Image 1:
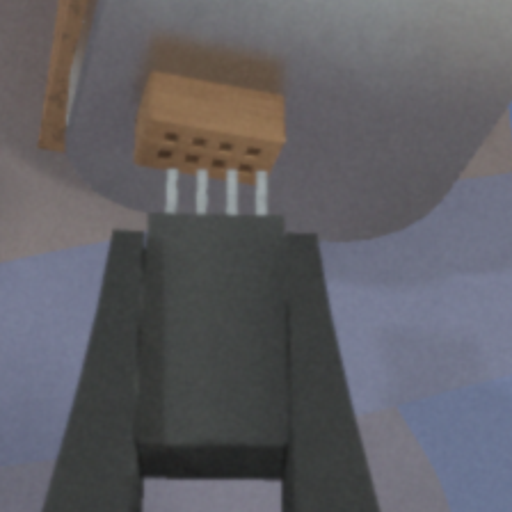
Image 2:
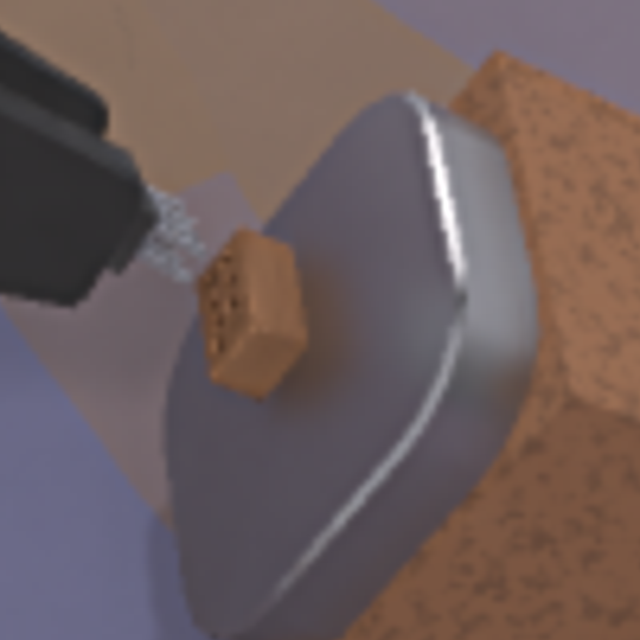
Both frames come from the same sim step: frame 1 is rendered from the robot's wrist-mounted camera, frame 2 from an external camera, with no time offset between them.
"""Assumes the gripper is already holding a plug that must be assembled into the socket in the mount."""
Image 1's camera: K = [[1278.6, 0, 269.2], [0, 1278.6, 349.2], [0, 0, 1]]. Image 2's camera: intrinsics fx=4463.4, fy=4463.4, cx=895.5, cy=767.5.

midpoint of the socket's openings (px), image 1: (208,154)
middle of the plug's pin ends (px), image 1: (216,182)
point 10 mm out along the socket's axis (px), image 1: (207,245)
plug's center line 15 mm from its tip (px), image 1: (214,325)
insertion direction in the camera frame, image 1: [-0.01, -0.87, 0.49]
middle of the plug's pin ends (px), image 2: (185,243)
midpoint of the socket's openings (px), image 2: (223,302)
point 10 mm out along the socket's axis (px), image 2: (120,260)
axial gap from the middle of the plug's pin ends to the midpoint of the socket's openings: 6 mm
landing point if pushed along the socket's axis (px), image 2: (248,269)
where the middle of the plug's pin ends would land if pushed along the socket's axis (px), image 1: (217,127)
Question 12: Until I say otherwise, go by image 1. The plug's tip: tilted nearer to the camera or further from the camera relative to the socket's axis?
further
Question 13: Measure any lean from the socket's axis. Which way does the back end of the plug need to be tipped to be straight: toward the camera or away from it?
The back end needs to be tipped away from the camera.
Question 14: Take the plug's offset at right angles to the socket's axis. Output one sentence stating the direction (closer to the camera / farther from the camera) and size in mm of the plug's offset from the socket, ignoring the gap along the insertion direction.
The plug is 4 mm closer to the camera.
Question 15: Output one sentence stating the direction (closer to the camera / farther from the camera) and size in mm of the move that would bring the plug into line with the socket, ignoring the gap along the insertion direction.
Move it 4 mm farther from the camera.
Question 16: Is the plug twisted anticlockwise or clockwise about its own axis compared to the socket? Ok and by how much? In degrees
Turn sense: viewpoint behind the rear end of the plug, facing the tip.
14.2° anticlockwise
